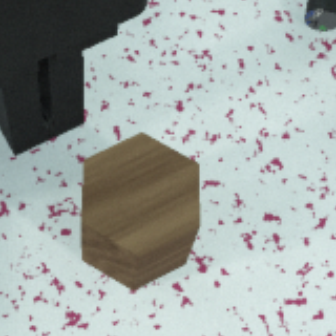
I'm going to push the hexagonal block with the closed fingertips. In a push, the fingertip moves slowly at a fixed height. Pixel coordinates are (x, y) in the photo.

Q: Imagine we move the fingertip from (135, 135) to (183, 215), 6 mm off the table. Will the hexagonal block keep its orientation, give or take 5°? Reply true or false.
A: false
